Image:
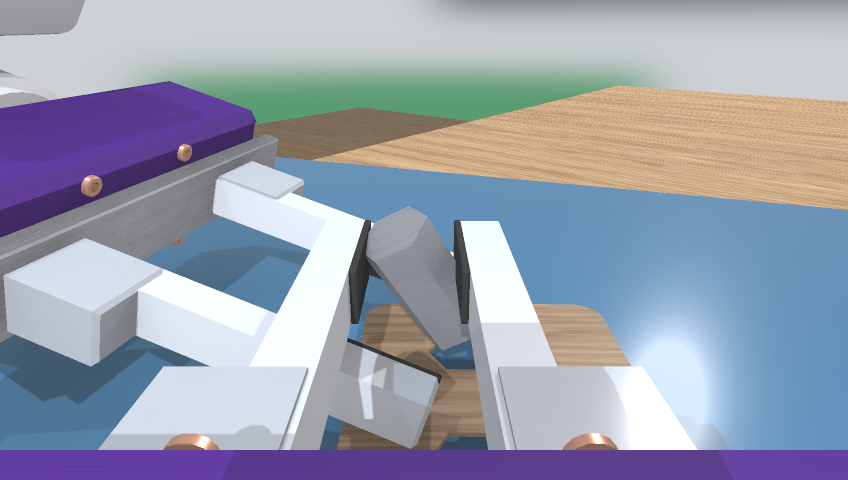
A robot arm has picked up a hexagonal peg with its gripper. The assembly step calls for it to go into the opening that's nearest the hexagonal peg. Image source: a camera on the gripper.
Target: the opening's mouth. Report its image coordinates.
[463, 350]
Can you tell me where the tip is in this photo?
[455, 322]
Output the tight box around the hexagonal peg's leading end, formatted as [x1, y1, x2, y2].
[426, 296, 485, 349]
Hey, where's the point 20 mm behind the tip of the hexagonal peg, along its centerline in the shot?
[419, 270]
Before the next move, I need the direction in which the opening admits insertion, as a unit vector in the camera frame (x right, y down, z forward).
[0.00, 0.93, 0.38]
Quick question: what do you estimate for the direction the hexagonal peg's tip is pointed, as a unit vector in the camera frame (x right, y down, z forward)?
[0.46, 0.70, 0.55]
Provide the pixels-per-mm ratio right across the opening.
3.8
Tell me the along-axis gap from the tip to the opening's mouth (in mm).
7.6
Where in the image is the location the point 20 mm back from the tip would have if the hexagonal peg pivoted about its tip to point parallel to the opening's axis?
[456, 251]
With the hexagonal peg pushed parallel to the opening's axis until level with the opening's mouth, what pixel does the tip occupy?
[454, 346]
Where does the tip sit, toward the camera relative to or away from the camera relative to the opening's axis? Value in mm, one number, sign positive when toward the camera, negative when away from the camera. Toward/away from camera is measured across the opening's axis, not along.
-1.4
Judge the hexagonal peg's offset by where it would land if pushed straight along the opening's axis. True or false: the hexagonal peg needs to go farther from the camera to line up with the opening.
False
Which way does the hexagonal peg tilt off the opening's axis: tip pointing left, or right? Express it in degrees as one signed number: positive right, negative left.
26
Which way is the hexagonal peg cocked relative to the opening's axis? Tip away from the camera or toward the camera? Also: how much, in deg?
18° away
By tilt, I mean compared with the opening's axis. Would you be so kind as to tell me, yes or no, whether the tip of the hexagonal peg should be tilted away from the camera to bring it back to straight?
No
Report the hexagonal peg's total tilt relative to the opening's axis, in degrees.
32
